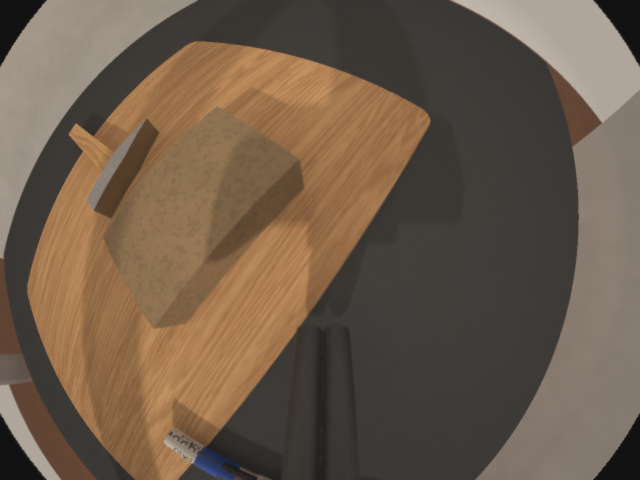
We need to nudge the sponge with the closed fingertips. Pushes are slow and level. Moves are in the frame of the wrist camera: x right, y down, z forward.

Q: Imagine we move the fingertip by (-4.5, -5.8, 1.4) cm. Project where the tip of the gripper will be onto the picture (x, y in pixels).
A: (232, 208)

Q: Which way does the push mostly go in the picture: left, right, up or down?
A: up

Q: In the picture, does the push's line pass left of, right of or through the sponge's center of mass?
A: Right of it

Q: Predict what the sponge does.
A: It slides, and turns counterclockwise by about 15° (seen from above).
